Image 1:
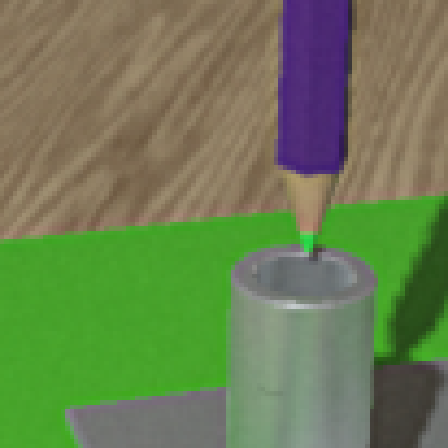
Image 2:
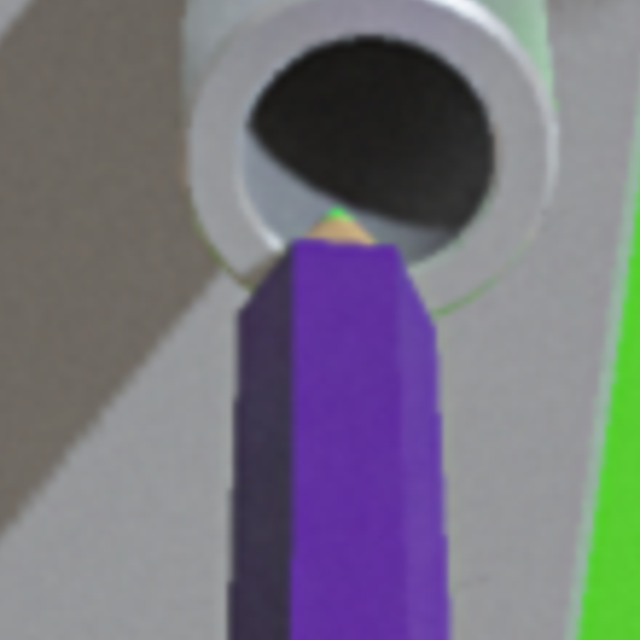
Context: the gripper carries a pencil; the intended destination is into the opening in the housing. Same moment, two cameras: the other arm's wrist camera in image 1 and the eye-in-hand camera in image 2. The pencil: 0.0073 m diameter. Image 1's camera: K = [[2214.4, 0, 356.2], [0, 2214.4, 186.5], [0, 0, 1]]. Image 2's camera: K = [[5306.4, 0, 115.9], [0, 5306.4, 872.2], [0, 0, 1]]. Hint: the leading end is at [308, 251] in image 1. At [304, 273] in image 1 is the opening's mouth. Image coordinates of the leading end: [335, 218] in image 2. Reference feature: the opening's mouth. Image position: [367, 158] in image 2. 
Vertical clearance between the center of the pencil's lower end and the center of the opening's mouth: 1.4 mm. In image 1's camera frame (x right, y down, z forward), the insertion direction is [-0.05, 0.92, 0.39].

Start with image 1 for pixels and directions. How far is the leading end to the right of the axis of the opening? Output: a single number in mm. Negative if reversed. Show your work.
Leading end at [308, 251], opening at [304, 273]
Gap along the axis ≈ 1.4 mm
Pushed straight in, it lands at [307, 264]
Its miss has a component of 3.0 px to the right
Scale that way ≈ 10.08 px/mm
Offset = 3.0 / 10.08 = 0.3 mm
=> 0.3

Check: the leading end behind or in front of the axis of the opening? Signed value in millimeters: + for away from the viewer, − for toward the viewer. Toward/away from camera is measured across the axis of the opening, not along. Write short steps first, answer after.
Image 1: leading end at [308, 251], opening at [304, 273]
Image 2: leading end at [335, 218], opening at [367, 158]
Let g be the gap along the axis, d the offset away from image 1's camera, and s the offset to the right in image 1
s ≈ 0.3 mm
In image 1 it looks 2.2 mm out along the axis: 0.9 g + 0.43 d = 2.2
In image 2 it looks 2.2 mm out along the axis: 0.38 g + 0.82 d - 0.42 s = 2.2
Solving: g = 1.4 mm, d = 2.2 mm
=> 2.2

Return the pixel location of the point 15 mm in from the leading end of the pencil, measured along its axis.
[314, 110]

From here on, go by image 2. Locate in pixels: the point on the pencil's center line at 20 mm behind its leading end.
[337, 444]

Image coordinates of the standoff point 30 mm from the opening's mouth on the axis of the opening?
[375, 504]

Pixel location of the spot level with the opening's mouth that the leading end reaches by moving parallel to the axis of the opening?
[335, 203]

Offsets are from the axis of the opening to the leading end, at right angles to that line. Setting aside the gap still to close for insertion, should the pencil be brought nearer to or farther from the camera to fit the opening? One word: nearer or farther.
nearer

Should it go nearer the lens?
Yes
